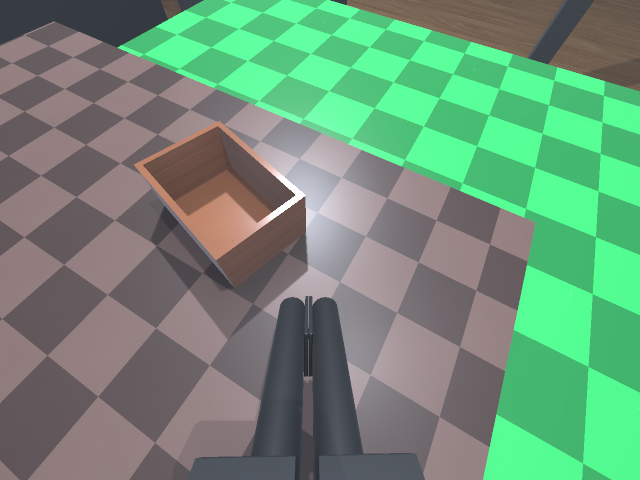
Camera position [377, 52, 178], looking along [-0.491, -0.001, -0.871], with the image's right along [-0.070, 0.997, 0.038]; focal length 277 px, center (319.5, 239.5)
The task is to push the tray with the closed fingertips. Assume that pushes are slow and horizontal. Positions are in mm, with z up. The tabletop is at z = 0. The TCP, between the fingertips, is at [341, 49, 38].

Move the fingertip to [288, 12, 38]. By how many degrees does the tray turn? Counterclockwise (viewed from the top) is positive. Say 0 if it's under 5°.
0
